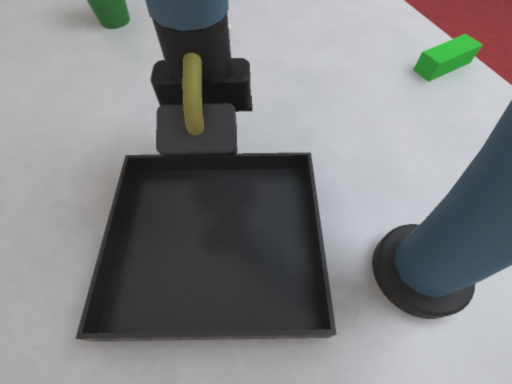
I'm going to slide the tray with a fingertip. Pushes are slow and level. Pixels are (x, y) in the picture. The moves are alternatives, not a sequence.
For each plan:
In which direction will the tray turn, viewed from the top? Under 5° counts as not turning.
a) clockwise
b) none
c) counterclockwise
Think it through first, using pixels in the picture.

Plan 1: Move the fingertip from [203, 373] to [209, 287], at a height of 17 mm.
Center of mass: [215, 238]
Looking along the push, its line passes 2 mm left of the center of mass.
That leaves almost no lever to turn it.
Answer: b

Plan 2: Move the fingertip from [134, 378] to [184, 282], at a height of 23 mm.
Center of mass: [215, 238]
Looking along the push, its line passes 2 mm left of the center of mass.
That leaves almost no lever to turn it.
Answer: b
